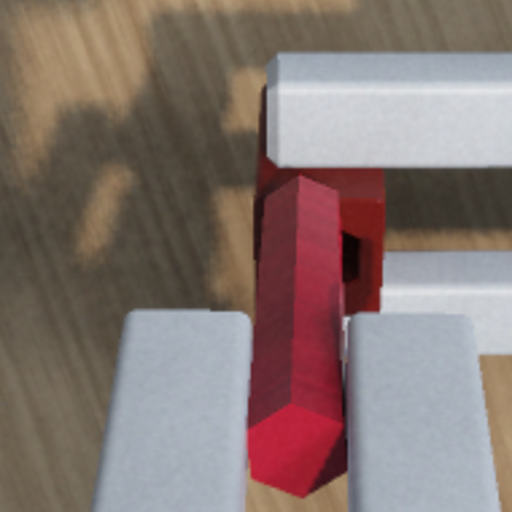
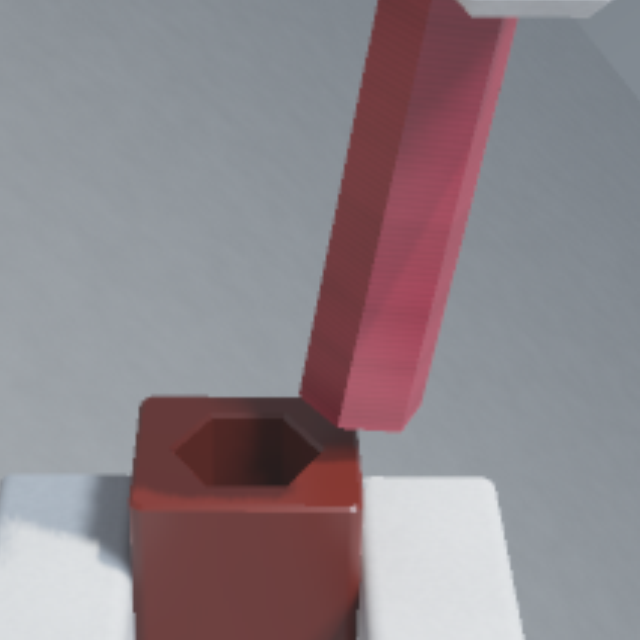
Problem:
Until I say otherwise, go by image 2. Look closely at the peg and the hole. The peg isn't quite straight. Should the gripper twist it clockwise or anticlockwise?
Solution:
clockwise

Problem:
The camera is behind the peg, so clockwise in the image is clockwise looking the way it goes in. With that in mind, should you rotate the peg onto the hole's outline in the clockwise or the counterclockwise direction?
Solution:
Rotate it in the clockwise direction.

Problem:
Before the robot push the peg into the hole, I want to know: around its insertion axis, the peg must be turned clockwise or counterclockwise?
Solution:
Clockwise

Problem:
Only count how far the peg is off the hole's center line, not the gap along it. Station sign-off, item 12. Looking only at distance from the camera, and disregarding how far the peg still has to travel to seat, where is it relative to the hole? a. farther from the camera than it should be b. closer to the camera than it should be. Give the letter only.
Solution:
a

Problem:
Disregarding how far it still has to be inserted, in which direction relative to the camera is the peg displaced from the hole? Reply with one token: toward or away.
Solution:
away

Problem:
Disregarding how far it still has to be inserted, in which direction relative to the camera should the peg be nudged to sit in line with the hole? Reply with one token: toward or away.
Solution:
toward

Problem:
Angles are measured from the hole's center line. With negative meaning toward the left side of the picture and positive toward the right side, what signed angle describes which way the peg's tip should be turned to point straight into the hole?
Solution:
+9°

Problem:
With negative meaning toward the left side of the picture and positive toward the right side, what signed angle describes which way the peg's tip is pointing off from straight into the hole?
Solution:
-9°

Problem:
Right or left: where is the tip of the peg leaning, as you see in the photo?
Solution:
left

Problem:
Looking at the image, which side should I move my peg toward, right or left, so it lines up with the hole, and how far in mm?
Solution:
Left, 10 mm

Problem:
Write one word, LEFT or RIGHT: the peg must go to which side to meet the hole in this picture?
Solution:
LEFT
